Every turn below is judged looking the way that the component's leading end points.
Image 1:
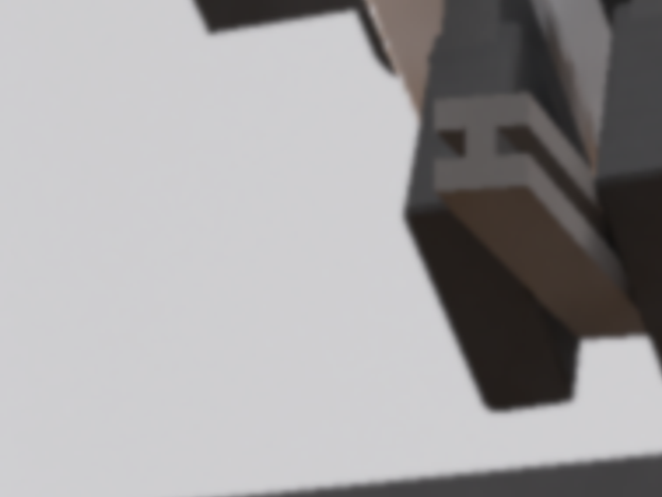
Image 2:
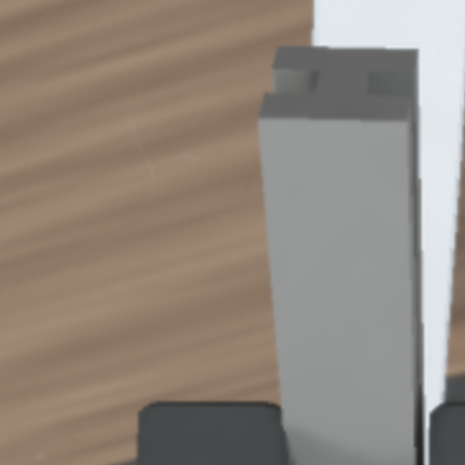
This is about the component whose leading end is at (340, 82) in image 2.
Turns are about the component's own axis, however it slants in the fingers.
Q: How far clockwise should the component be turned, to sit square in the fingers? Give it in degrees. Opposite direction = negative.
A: 5
